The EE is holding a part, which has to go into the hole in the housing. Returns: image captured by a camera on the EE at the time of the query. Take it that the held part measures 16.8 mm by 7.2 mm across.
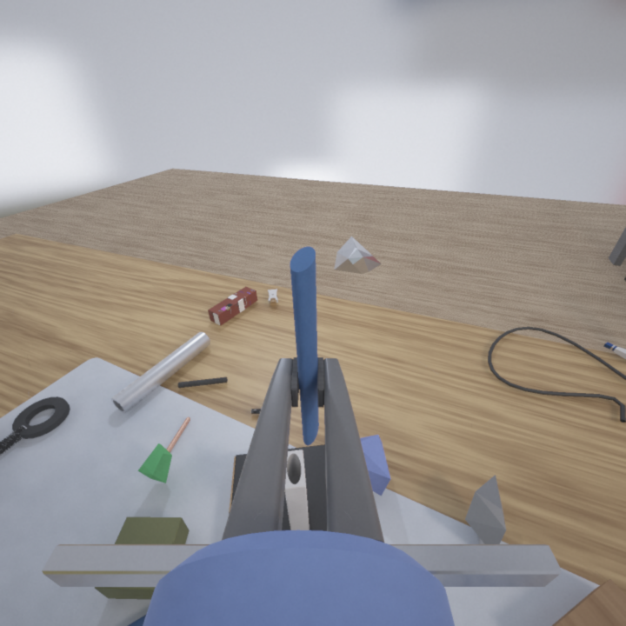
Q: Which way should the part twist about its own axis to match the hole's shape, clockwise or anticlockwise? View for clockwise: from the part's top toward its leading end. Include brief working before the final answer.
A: Across its leading end, its midline runs from (303, 428) to (318, 431)
Matched to the hole, that would run from (303, 430) to (318, 428)
So it's rolled about 18° clockwise
Final answer: Anticlockwise

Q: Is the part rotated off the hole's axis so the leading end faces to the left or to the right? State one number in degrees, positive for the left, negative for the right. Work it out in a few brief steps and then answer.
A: Leading end at (311, 429)
50 mm back along its center line: (307, 358)
If it were straight, that would be at (307, 355)
The difference has a component of 0.3 px to the left
At about 2.5 px/mm, that's 0.3 / 2.5 = 0.1 mm
Its top leans asin(0.1 / 50) = 0° that way
Final answer: 0

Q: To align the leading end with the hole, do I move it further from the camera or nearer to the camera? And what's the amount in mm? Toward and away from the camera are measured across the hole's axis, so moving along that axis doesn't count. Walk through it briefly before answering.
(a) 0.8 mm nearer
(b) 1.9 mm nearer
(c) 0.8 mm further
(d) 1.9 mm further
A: Leading end at (311, 429), hole at (294, 468)
Gap along the axis ≈ 30.0 mm
Pushed straight in, it lands at (312, 462)
Its miss has a component of 3.3 px further from the camera
Scale that way ≈ 1.78 px/mm
Offset = 3.3 / 1.78 = 1.9 mm
Final answer: b

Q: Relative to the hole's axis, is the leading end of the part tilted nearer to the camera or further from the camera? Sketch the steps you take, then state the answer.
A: If it were straight, the part would be seen about 34° from end-on
It's seen about 32° from end-on
Its top leans 34 - 32 = 2° nearer to the camera, so its leading end points further from the camera
Final answer: Further

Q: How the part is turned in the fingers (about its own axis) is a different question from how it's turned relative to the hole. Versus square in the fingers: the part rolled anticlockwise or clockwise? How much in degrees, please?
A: 11° clockwise

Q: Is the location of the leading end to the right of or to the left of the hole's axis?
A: Right

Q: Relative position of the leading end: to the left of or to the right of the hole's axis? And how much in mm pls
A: 10.2 mm right

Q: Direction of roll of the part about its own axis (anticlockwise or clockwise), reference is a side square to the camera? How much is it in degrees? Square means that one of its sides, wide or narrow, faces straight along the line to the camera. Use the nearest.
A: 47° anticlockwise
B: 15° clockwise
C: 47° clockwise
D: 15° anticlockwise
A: B
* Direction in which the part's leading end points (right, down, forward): [0.01, 0.79, 0.61]
